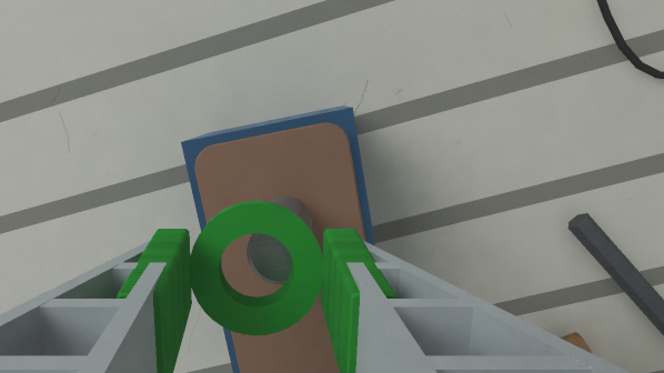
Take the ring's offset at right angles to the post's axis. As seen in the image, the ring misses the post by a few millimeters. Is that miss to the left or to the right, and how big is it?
To the left, 5.1 mm

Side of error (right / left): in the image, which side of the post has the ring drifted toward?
Left

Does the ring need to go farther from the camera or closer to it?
Closer to the camera, by 2.9 mm.

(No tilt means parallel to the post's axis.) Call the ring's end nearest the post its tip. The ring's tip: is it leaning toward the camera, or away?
away

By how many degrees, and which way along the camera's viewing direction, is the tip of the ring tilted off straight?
7° away from the camera

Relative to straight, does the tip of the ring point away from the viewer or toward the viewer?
away

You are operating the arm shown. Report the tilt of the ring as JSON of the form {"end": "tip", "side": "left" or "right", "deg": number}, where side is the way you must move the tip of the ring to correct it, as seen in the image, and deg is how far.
{"end": "tip", "side": "right", "deg": 4}

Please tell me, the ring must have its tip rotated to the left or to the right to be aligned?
To the right.

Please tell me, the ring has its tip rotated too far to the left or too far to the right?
Too far to the left.
